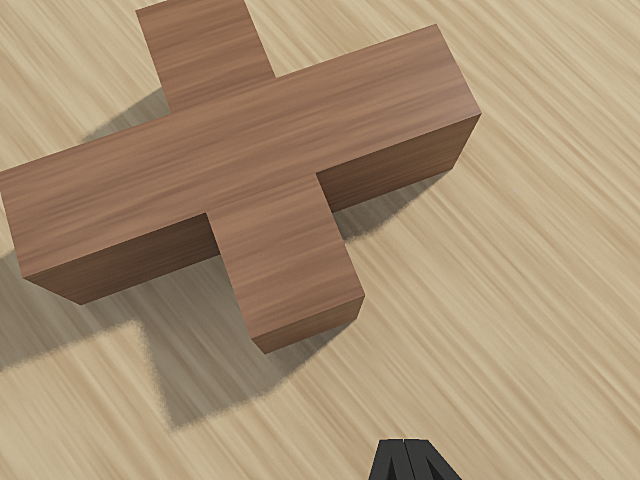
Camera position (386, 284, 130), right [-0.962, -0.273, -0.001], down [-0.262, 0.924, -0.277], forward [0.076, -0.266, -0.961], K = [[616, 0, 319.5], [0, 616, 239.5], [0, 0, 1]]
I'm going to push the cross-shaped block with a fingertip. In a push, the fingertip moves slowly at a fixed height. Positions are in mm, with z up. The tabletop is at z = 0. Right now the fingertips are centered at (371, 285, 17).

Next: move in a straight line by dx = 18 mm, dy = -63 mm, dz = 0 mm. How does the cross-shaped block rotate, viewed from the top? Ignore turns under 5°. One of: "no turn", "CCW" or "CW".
CCW

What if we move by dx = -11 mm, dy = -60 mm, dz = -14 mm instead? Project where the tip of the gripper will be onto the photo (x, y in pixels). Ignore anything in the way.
(506, 183)

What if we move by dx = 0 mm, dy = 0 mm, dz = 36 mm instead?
(442, 467)

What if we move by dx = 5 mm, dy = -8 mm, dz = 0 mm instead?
(384, 395)

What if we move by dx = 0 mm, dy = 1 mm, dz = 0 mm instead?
(401, 458)

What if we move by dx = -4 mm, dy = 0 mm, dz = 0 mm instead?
(427, 458)
